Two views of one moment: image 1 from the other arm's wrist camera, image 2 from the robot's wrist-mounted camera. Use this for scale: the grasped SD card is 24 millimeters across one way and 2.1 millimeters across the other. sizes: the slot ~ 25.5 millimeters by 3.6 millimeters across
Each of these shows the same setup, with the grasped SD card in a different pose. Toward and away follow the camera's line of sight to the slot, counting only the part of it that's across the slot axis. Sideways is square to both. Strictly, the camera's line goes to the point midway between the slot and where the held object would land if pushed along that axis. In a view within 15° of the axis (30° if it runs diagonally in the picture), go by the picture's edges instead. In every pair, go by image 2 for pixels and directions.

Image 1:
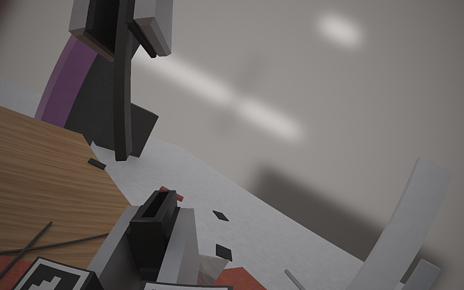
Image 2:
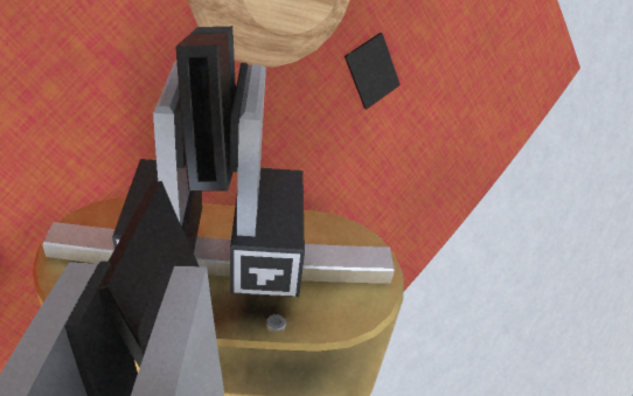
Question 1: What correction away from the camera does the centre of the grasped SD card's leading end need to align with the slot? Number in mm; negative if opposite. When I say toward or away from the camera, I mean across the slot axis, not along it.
-16
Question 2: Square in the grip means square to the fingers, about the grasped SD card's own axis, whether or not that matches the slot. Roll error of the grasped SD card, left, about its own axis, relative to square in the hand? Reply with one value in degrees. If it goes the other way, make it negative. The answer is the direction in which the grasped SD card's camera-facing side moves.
16
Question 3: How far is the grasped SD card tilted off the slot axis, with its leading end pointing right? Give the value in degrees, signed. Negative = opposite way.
0
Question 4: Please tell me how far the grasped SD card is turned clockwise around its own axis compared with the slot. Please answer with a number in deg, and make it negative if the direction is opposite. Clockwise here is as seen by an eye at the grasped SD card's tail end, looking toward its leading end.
-16
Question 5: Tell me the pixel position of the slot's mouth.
[201, 122]
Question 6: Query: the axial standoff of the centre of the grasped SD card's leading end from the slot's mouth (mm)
17 mm

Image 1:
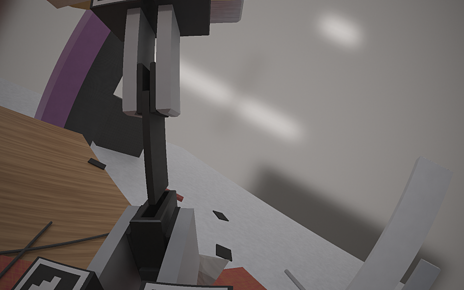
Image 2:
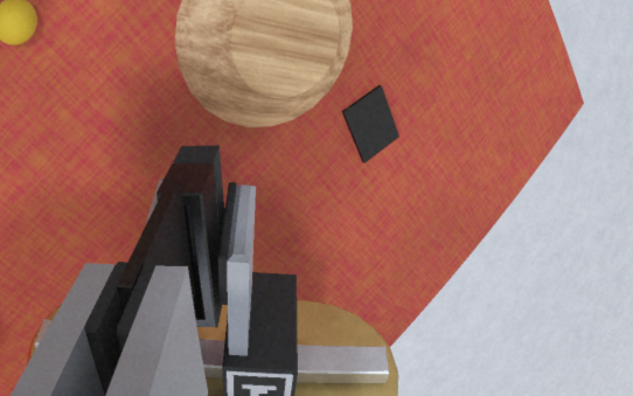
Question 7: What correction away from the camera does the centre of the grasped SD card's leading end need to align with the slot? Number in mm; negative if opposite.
6
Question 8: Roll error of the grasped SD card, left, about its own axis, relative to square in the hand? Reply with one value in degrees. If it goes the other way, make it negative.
0
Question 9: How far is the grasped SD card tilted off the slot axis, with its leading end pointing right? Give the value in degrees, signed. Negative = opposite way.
0
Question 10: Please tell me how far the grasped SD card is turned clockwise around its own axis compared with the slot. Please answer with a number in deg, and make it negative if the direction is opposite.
0
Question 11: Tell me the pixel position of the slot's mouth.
[187, 266]
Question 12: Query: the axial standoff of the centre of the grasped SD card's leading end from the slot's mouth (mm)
1 mm

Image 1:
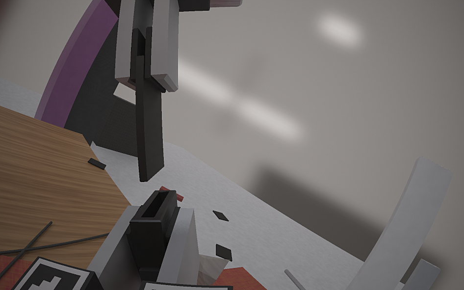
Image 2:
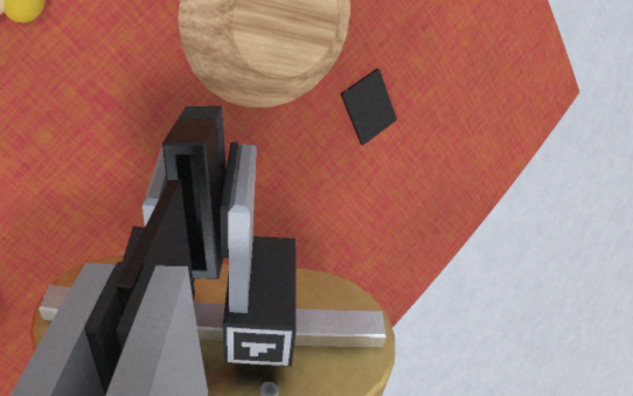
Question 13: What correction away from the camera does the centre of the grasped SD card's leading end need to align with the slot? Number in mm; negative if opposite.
0
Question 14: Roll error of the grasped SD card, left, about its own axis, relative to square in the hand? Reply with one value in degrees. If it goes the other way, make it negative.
0
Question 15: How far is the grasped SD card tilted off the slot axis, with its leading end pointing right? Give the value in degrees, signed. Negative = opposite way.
0
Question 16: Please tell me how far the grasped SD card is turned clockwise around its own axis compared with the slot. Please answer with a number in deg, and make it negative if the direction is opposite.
0
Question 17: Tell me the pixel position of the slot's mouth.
[191, 216]
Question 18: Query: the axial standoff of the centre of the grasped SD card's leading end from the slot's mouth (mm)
9 mm

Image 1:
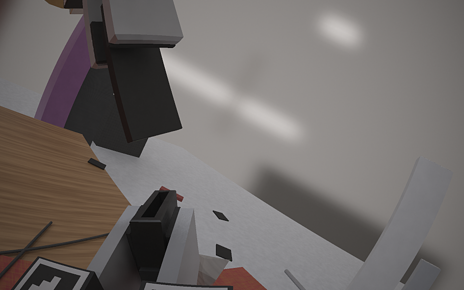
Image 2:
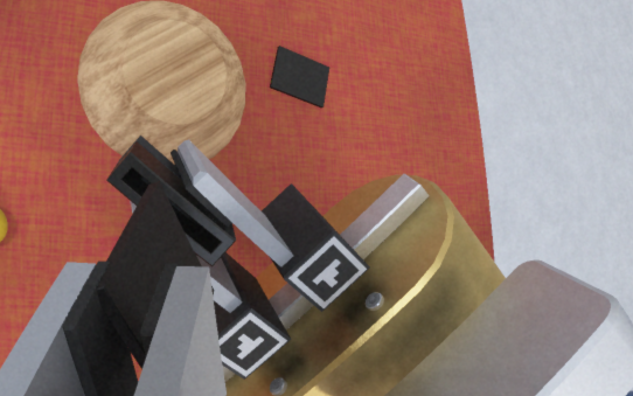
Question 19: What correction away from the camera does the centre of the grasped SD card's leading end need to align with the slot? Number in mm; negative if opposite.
1
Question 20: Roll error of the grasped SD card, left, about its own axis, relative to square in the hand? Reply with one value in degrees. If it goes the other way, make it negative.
18
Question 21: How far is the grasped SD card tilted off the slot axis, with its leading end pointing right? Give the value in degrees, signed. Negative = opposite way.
9
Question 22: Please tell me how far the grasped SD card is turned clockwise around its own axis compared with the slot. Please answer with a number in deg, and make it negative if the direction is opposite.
27
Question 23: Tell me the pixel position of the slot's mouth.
[171, 211]
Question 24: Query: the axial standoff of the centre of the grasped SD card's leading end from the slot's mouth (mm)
21 mm
